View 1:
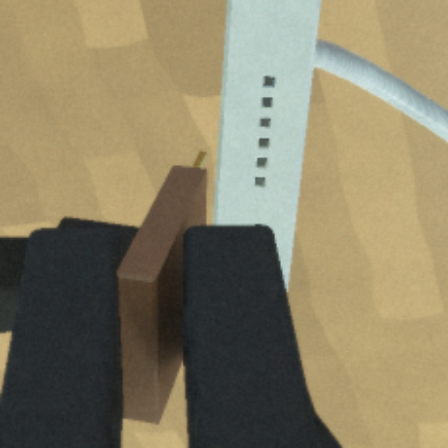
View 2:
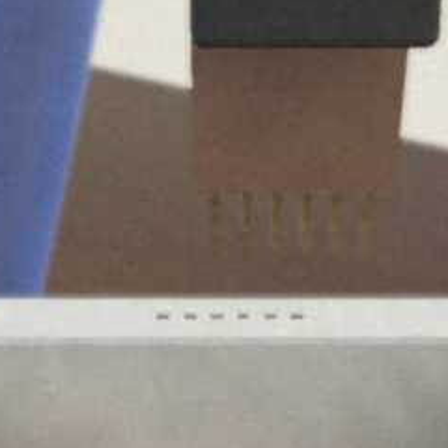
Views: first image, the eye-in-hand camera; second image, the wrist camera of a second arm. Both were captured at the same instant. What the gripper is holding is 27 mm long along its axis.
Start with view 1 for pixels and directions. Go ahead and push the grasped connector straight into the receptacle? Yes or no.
No. Tilt the grasped connector's rear end 7.8° to the right, pivoting on its tip. Turn it 2.3° clockwise, as seen from its rear end. Move the grasped connector 6 mm to the right and 5 mm nearer to the camera. Then push it straight in.
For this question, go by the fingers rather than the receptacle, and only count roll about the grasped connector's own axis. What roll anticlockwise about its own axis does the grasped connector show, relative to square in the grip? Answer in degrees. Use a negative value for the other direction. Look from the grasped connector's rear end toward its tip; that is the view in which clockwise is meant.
0.0
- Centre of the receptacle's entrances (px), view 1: [264, 133]
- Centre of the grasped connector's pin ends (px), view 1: [202, 206]
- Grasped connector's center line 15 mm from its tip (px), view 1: [169, 280]
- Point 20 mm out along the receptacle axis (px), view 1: [258, 223]
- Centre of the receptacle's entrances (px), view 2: [229, 315]
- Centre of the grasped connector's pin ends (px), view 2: [289, 250]
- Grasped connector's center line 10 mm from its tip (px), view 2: [294, 139]
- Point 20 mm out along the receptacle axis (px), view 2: [229, 103]
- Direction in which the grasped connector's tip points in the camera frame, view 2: [0.00, 0.84, 0.54]
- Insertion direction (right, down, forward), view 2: [0.00, 0.91, 0.42]
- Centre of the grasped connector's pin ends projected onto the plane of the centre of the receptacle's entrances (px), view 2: [287, 343]
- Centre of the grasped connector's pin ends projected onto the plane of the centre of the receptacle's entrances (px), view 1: [208, 169]
